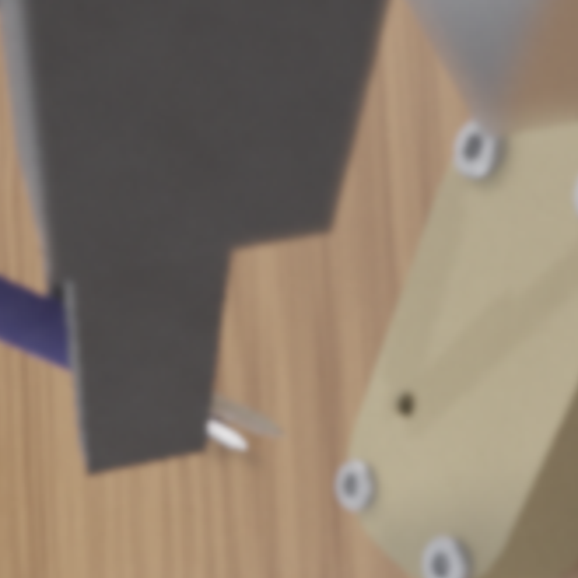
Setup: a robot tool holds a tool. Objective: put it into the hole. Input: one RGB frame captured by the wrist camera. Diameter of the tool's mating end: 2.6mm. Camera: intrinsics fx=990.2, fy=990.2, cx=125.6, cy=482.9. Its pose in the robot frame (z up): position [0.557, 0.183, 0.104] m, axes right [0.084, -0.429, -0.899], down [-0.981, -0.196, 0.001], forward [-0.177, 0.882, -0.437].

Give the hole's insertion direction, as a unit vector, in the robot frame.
[0.00, 0.00, -1.00]
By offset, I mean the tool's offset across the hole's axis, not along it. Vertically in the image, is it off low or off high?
Low
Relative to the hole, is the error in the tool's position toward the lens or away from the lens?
Away from the lens
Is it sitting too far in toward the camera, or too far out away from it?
Too far out away from it
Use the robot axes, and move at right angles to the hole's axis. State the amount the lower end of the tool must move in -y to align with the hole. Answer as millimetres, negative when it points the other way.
5.8
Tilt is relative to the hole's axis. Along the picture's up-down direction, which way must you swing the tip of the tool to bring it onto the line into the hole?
Upward
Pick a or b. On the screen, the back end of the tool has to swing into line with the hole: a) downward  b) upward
a
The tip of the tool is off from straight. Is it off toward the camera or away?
toward
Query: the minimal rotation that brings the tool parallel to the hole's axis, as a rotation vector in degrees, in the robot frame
[5, -19, 0]
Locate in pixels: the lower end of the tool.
(285, 435)
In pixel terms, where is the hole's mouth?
(404, 405)
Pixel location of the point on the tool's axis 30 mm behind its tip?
(85, 346)
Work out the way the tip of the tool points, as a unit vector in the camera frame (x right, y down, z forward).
[0.86, 0.33, 0.39]
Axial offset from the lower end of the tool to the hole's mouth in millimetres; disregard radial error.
13.9 mm
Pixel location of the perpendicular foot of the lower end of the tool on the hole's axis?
(317, 401)
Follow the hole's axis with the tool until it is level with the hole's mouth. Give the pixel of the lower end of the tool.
(370, 437)
